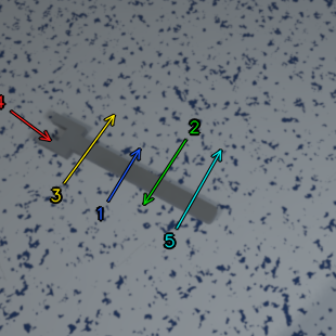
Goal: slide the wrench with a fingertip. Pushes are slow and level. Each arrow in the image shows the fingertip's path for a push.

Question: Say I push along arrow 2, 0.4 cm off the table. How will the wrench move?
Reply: It slides, and turns clockwise by about 25° (seen from above).

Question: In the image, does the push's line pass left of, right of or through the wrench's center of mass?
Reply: Right of it

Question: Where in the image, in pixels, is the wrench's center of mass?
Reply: (119, 166)

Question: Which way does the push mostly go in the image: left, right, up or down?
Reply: down
